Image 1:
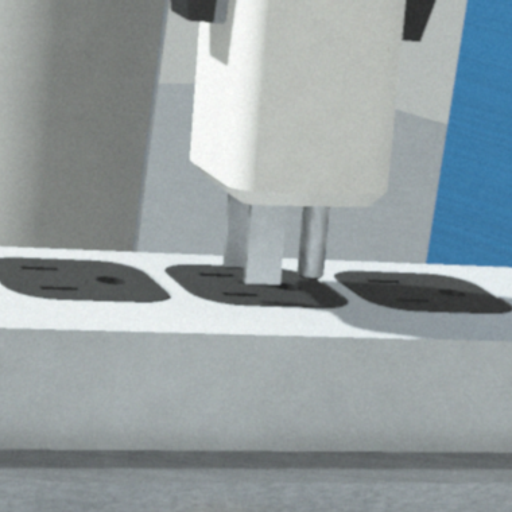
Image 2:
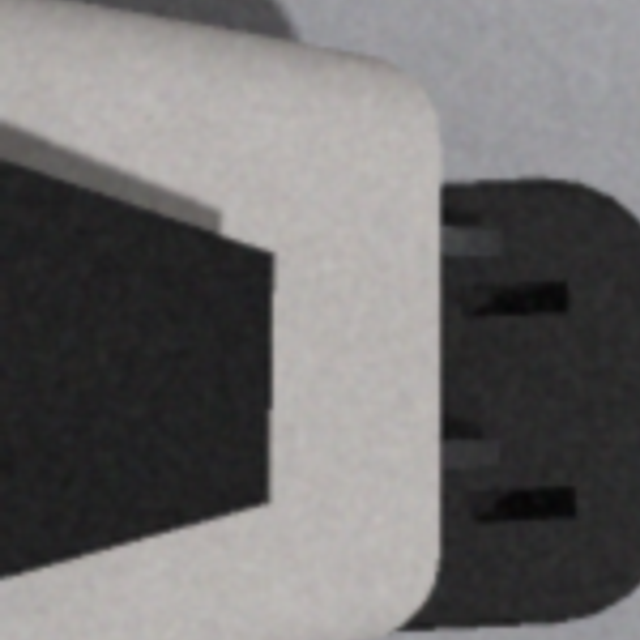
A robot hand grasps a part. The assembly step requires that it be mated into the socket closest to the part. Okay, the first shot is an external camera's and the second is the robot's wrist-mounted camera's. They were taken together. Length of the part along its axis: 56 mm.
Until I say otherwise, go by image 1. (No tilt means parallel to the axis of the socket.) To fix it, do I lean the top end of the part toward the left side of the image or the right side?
Right side
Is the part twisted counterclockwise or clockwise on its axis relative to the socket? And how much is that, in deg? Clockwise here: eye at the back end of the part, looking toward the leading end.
Clockwise, 3 degrees
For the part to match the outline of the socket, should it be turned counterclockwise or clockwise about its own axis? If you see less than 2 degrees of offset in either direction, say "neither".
Counterclockwise
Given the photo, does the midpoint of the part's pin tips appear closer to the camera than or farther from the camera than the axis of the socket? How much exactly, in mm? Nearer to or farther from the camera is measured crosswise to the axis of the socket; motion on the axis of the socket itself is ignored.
Closer, 2.5 mm
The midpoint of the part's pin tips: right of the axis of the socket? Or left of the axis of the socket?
Right
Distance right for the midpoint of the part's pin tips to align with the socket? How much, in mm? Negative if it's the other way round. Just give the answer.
-3.7
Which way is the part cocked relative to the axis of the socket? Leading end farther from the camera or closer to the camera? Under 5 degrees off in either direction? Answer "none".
none
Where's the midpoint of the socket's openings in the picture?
(256, 285)
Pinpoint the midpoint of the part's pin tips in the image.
(278, 276)
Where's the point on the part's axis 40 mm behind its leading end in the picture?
(297, 49)
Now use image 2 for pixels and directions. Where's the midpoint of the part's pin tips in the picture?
(365, 346)
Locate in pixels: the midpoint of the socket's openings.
(435, 405)
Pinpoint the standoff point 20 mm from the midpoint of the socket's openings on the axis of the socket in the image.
(220, 400)
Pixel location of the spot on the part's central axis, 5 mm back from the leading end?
(317, 346)
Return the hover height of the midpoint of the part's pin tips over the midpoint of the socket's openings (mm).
2.8 mm
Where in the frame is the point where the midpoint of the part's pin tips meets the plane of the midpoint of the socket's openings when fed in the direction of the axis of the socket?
(393, 347)
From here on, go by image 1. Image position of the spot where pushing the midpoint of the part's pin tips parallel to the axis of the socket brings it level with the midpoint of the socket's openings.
(276, 291)
